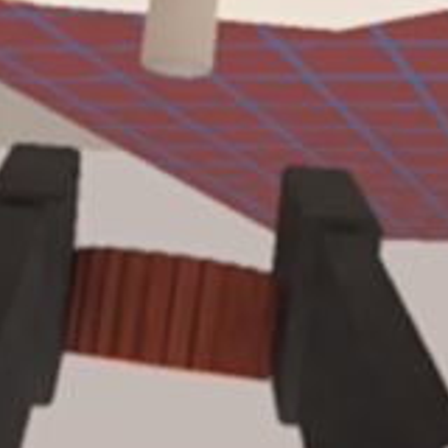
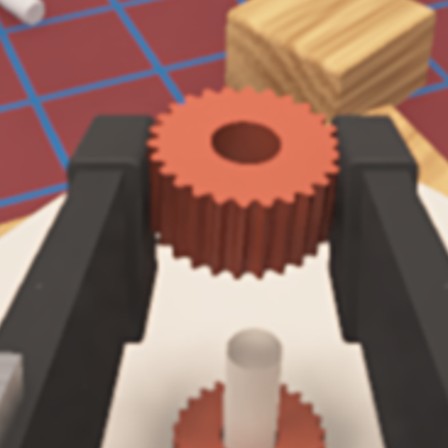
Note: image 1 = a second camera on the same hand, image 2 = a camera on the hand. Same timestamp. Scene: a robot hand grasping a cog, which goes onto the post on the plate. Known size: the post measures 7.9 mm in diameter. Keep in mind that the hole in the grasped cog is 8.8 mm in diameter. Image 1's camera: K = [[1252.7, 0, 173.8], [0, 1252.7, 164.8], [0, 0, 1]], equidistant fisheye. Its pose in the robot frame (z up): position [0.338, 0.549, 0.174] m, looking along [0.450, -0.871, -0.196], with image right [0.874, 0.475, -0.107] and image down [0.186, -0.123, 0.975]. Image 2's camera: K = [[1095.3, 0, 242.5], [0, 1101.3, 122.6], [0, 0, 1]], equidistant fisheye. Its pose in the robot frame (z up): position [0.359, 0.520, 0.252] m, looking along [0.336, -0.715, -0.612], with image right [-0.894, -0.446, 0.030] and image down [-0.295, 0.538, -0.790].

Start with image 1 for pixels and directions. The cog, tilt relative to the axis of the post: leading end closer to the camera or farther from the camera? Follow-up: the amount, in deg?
Closer, 1°
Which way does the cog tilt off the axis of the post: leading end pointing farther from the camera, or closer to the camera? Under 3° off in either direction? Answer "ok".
ok
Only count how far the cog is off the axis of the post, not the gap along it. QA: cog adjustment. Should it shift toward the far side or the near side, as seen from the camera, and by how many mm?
Near side, 4 mm
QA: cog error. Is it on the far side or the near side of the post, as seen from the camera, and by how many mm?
Far side, 4 mm
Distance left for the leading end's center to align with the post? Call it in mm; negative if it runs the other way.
+3
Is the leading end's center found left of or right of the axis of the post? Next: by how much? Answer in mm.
Right, 3 mm
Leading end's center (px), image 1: (177, 263)
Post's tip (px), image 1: (176, 66)
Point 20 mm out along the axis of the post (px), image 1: (156, 243)
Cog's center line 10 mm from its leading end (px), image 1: (165, 352)
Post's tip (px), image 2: (254, 348)
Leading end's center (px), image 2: (240, 215)
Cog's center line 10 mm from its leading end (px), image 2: (245, 153)
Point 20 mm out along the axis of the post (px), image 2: (260, 245)
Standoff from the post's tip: 22 mm
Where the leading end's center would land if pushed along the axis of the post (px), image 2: (235, 328)
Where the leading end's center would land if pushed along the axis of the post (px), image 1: (197, 77)
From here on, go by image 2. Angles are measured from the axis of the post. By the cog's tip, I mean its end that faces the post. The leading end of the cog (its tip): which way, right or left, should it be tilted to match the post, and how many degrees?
Right, 2°
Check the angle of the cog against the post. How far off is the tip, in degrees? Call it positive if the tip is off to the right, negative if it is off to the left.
-2°
